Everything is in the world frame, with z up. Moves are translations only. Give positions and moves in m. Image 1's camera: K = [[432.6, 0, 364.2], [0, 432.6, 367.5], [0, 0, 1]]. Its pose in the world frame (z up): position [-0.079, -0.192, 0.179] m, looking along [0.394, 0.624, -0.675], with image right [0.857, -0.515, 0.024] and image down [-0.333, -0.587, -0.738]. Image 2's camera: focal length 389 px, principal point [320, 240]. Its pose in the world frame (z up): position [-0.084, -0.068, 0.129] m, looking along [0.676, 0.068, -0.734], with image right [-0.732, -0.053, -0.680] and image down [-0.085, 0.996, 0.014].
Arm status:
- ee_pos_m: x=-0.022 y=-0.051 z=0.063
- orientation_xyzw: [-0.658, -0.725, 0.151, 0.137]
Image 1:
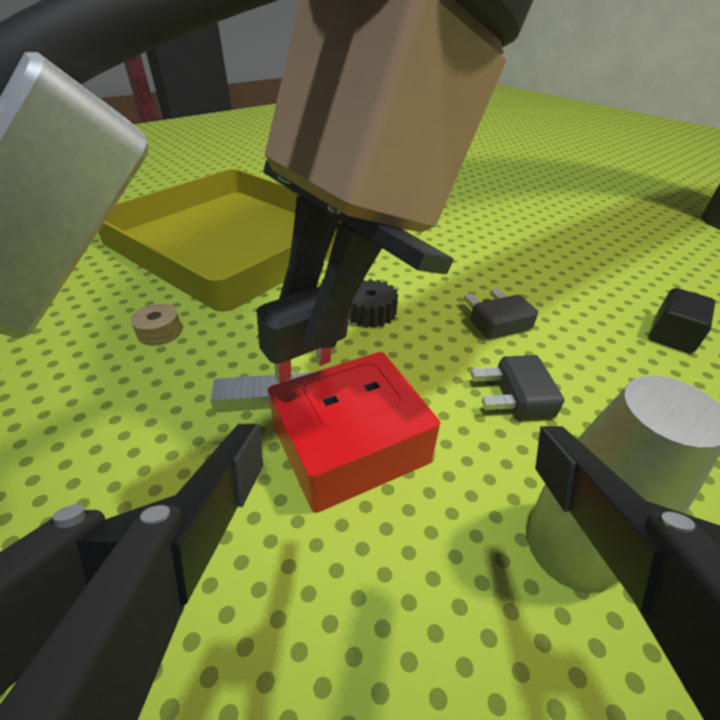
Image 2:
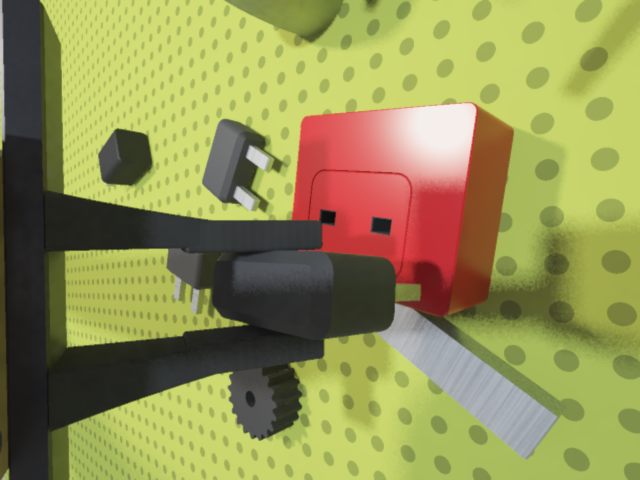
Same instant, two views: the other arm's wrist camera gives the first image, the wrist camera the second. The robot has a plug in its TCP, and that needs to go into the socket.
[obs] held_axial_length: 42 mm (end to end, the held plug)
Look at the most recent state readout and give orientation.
[-0.658, -0.725, 0.151, 0.137]
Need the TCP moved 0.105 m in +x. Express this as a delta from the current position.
x=0.105 y=0.000 z=0.000
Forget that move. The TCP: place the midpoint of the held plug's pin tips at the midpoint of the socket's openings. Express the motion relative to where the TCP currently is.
x=0.016 y=-0.018 z=-0.008
